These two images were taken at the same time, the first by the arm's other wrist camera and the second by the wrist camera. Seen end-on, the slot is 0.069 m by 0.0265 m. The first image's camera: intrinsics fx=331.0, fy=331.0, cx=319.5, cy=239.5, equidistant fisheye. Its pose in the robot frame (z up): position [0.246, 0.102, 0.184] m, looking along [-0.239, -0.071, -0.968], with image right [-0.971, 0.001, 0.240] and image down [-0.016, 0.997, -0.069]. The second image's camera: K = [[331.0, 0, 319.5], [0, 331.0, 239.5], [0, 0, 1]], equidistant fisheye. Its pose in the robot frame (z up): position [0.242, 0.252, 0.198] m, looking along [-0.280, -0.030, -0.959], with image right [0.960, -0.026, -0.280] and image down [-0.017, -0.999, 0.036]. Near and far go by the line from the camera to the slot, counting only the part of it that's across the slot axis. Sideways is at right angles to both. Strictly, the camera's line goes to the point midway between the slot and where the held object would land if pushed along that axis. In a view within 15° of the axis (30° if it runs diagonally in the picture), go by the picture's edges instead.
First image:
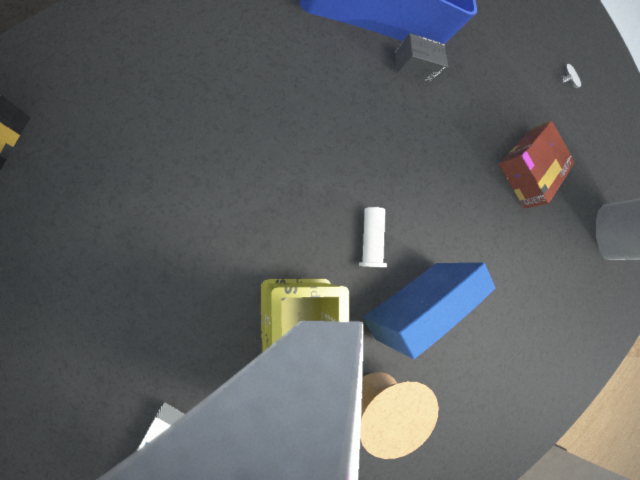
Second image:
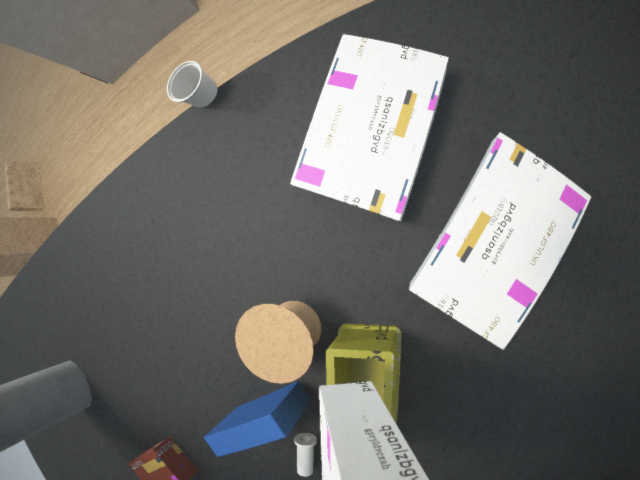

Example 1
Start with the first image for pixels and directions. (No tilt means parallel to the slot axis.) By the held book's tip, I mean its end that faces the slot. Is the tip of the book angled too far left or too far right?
Too far right
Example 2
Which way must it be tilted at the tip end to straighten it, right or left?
left
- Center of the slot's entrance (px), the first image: (311, 370)
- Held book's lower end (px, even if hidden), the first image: (331, 405)
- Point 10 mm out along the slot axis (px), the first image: (316, 377)
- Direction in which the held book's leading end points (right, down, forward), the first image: [0.14, 0.07, 0.99]
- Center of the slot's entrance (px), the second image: (358, 414)
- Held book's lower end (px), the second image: (345, 443)
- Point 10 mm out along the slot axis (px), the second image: (355, 424)
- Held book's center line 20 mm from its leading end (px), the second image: (353, 470)
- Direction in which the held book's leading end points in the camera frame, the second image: [-0.10, -0.03, 0.99]
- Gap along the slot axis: 3.2 cm
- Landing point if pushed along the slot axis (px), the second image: (358, 409)
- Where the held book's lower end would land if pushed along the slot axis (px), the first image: (312, 377)
